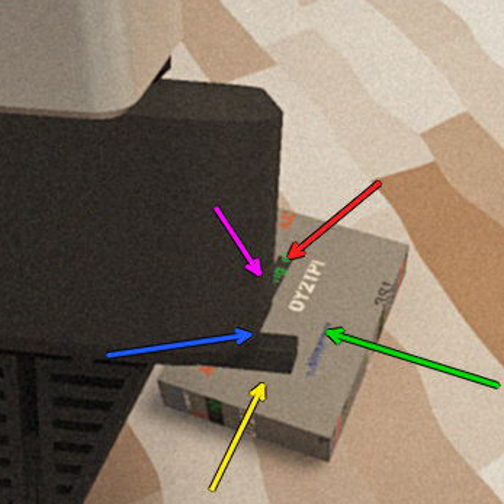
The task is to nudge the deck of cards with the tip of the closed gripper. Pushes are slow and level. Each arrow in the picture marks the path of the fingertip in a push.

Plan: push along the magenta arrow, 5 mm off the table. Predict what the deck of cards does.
It slides, and turns clockwise by about 15° (seen from above).
